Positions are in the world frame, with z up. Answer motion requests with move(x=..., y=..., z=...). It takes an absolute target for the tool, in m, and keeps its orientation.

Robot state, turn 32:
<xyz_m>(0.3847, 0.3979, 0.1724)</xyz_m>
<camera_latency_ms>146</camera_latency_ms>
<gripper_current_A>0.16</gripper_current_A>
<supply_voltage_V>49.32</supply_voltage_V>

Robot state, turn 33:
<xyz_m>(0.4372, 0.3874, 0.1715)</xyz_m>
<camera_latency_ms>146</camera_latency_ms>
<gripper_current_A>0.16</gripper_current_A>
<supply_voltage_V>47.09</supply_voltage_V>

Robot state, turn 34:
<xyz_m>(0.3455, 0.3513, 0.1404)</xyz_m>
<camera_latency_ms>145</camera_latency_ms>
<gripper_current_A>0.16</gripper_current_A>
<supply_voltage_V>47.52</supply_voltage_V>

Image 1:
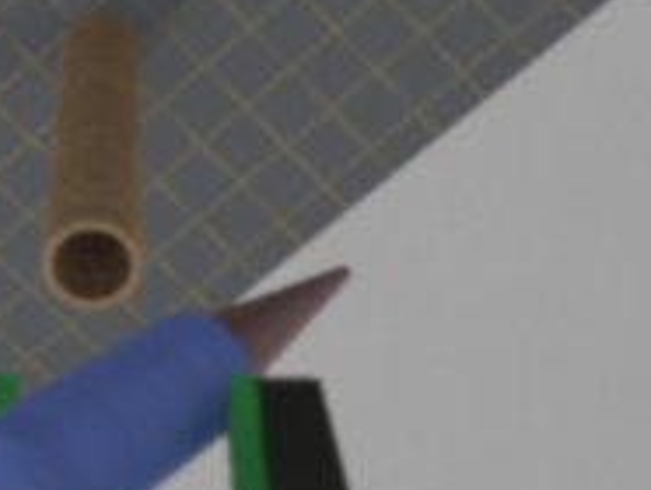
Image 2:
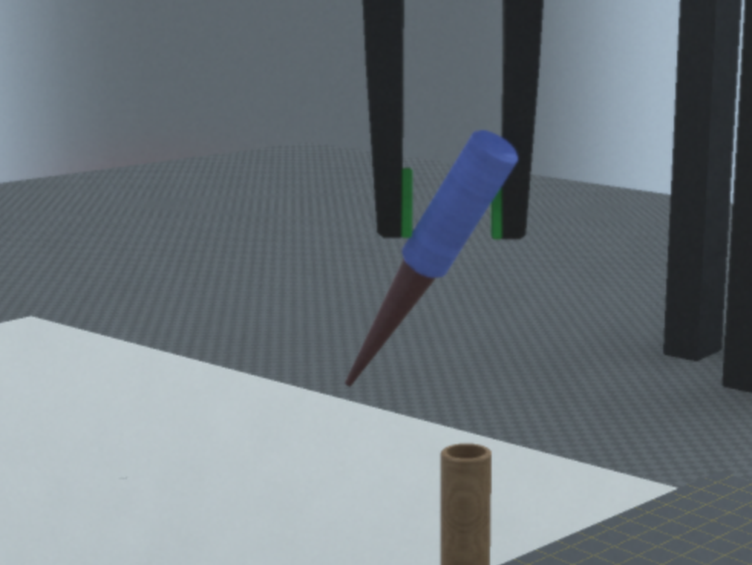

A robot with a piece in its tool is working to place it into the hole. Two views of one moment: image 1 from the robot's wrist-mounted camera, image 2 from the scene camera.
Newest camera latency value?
145 ms
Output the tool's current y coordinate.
0.3513
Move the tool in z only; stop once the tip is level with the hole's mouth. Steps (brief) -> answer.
Now at (0.3455, 0.3513, 0.1404)
Move by (0.0000, 0.0000, -0.0236)
x: 0.3455 + 0.0000 = 0.3455
y: 0.3513 + 0.0000 = 0.3513
z: 0.1404 - 0.0236 = 0.1168
Answer: move(x=0.3455, y=0.3513, z=0.1168)
